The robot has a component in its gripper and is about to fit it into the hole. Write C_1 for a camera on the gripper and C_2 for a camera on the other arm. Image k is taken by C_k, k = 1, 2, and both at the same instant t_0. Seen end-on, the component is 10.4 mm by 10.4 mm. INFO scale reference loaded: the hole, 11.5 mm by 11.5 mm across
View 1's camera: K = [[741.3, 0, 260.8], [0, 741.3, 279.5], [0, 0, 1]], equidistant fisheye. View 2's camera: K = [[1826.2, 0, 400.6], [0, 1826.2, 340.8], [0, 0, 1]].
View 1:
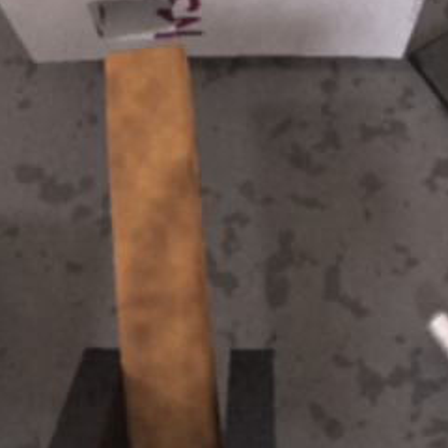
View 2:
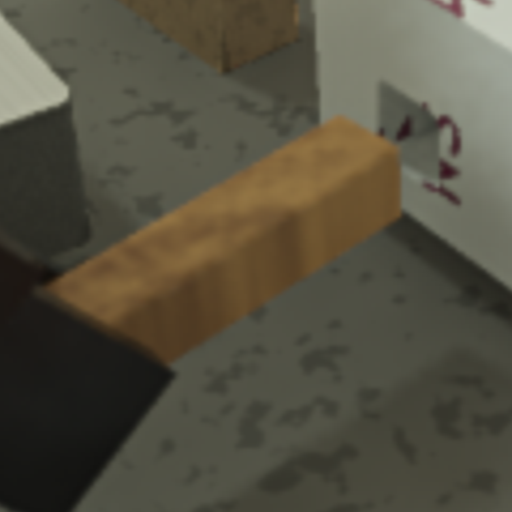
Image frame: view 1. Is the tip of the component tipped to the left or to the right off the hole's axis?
left
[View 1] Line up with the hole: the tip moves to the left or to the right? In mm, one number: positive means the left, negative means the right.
2.5
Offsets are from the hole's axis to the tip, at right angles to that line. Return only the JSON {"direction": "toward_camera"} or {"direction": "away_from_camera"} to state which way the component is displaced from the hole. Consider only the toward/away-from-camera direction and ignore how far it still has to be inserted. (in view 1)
{"direction": "toward_camera"}
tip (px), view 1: (148, 63)
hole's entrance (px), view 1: (133, 19)
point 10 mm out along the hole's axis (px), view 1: (128, 83)
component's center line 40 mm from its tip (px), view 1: (170, 364)
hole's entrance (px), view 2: (407, 136)
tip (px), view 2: (372, 164)
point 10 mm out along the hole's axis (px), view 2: (341, 168)
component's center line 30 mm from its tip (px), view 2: (172, 286)
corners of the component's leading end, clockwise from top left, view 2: (342, 114), (399, 147), (401, 213), (346, 179)
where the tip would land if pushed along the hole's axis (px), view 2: (422, 139)
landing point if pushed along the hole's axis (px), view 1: (151, 15)
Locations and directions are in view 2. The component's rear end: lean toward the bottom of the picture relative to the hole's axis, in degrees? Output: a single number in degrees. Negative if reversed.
4
